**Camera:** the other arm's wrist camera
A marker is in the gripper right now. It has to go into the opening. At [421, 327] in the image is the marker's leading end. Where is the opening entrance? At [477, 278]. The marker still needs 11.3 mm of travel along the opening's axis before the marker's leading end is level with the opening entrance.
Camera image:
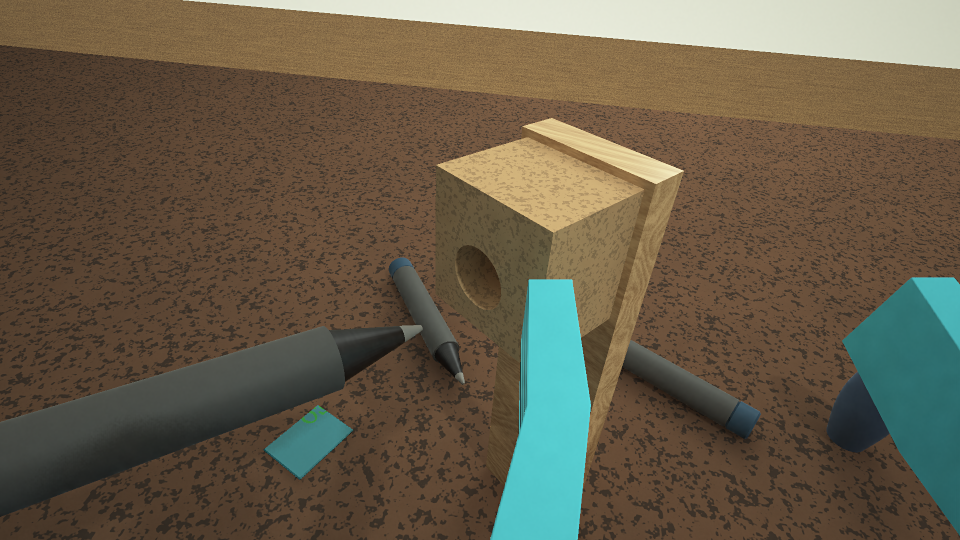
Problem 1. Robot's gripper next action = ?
Swing the marker's tail end 8.1 deg down in the image, pivoting on its leading end. Move the marker 5 mm up in the image and 19 mm toward the camera. Then slide it straight in.
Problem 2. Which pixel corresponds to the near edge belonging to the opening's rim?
[494, 268]
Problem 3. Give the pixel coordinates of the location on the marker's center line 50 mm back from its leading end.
[225, 393]
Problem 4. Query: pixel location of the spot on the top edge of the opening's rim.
[461, 247]
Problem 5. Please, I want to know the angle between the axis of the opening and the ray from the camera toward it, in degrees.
56.7 deg
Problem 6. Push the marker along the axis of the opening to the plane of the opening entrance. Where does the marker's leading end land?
[453, 311]
